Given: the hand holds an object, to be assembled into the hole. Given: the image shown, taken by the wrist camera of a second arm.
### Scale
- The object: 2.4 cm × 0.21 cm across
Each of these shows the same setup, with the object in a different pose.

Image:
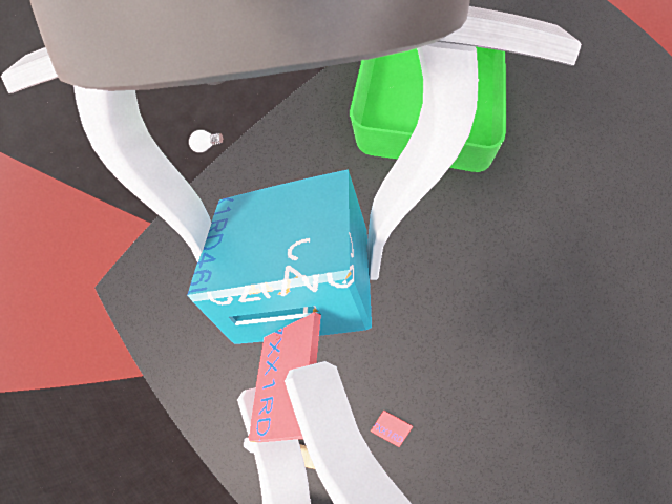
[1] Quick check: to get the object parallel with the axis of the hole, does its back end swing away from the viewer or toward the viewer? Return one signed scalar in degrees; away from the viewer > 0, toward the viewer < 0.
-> -4

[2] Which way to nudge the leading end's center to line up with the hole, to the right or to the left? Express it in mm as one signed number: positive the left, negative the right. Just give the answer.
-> 5.1

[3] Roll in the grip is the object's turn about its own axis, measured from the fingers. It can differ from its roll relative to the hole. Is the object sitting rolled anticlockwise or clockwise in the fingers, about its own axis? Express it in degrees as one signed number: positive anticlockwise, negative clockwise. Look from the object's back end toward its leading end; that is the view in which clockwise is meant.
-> -5
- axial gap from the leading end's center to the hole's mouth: 1.3 mm

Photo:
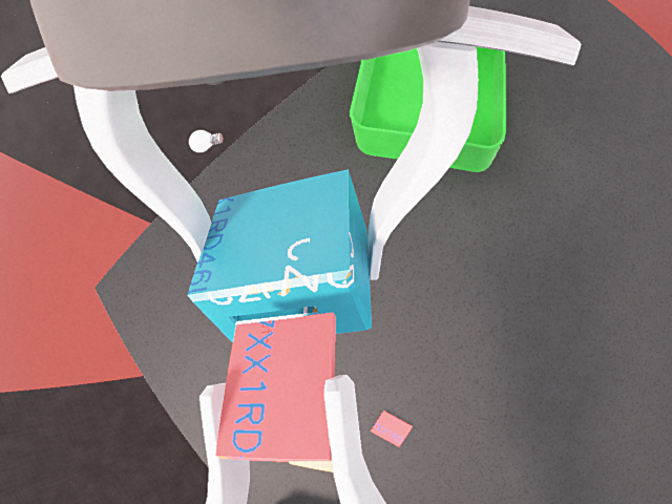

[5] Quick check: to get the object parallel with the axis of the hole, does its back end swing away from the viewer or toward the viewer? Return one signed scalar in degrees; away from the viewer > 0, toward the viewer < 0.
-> 0

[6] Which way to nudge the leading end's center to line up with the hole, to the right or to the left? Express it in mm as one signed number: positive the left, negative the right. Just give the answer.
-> 2.9

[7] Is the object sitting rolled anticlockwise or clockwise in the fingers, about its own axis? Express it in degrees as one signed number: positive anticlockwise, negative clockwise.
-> 0
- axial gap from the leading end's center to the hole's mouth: 9.4 mm

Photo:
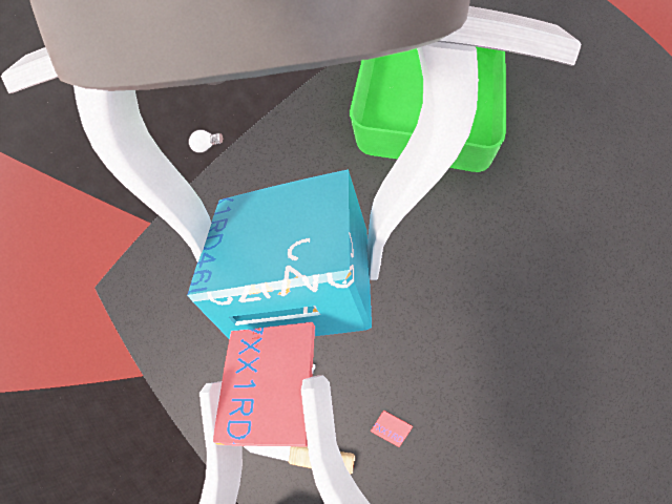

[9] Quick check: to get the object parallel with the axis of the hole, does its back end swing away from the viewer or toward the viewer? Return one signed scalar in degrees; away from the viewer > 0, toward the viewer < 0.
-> 0

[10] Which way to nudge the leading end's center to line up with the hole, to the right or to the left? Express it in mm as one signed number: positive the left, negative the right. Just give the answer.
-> 0.0

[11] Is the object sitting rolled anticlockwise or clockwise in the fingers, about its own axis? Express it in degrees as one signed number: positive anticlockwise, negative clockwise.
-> 0
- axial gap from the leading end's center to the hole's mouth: 4.0 mm

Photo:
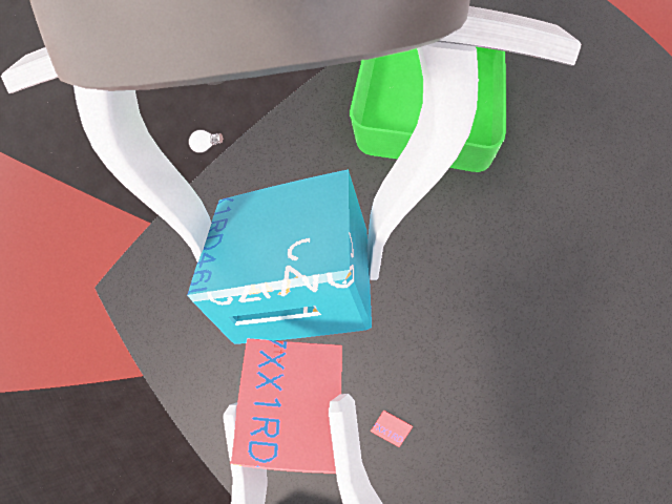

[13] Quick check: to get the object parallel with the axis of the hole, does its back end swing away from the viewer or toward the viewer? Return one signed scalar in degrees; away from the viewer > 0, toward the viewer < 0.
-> -2

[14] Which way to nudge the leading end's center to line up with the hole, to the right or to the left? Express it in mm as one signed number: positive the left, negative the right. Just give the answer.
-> 6.4

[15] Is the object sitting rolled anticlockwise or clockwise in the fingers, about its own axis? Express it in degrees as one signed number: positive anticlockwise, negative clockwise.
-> -21
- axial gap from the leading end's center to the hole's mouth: 9.6 mm

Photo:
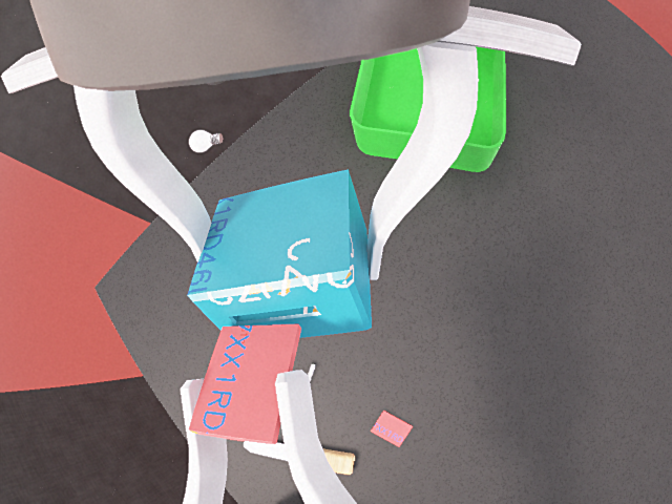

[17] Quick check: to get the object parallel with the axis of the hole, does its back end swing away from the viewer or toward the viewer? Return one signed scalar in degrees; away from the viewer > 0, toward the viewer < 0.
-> 1

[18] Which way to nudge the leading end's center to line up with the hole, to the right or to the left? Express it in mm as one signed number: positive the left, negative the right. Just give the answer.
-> -3.1

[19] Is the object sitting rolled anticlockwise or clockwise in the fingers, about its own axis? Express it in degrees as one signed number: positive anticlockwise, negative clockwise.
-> -3
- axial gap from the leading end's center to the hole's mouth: 3.1 mm

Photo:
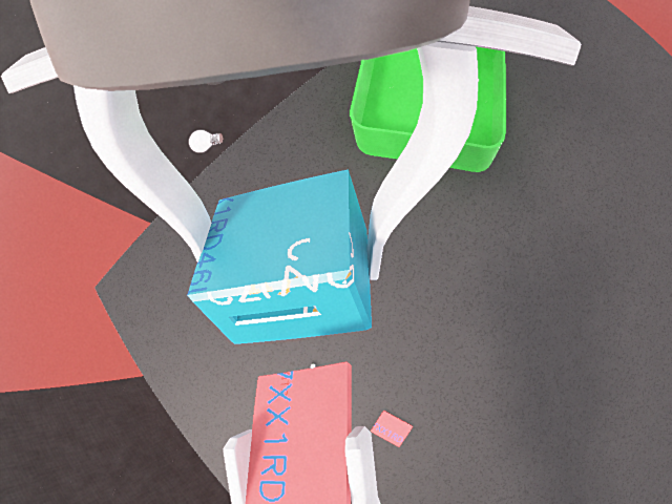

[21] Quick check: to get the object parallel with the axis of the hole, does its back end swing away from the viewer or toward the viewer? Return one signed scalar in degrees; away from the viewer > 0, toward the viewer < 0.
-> 0

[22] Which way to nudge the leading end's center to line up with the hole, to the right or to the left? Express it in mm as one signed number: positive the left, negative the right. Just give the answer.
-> 8.7

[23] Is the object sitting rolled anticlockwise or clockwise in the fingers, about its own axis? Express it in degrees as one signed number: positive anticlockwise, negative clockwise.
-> 10
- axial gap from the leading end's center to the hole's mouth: 18.5 mm

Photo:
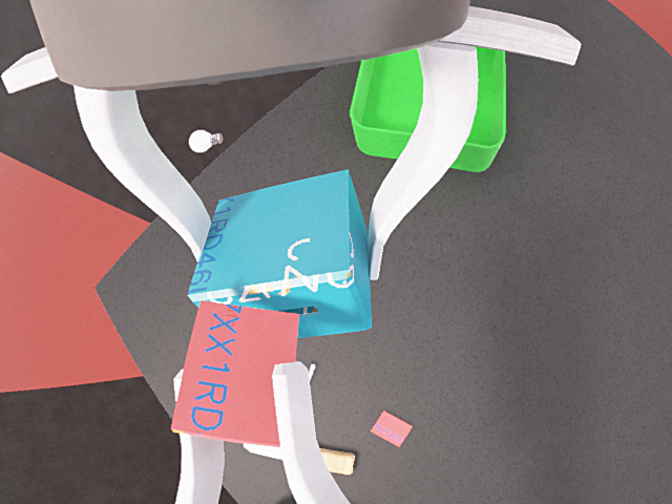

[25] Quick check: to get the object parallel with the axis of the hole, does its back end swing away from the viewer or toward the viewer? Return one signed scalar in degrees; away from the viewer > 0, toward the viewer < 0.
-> 0

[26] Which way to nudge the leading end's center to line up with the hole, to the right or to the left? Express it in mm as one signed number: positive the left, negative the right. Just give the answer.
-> -6.3

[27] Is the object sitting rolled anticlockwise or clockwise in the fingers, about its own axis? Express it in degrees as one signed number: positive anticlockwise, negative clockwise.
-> -26
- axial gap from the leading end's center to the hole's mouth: 6.0 mm

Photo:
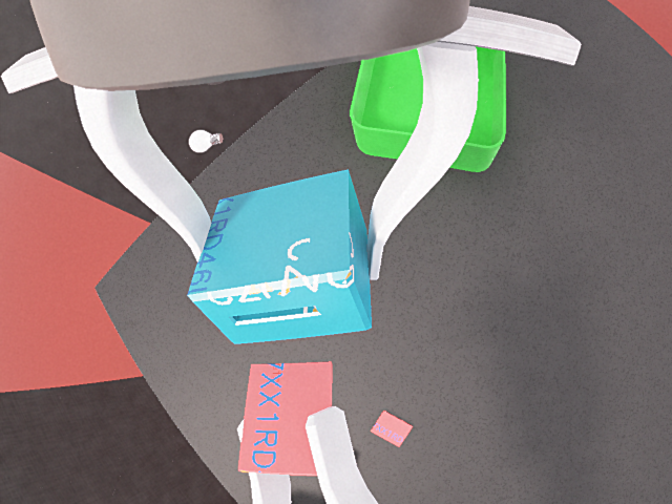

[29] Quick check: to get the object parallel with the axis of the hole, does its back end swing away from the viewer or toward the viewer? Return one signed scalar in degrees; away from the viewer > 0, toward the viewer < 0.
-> 0

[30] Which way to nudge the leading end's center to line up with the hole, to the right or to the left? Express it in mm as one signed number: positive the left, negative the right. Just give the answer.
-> 6.5

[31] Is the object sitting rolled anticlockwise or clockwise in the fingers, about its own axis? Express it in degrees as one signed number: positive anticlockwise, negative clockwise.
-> -25
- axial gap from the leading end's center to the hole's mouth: 8.8 mm
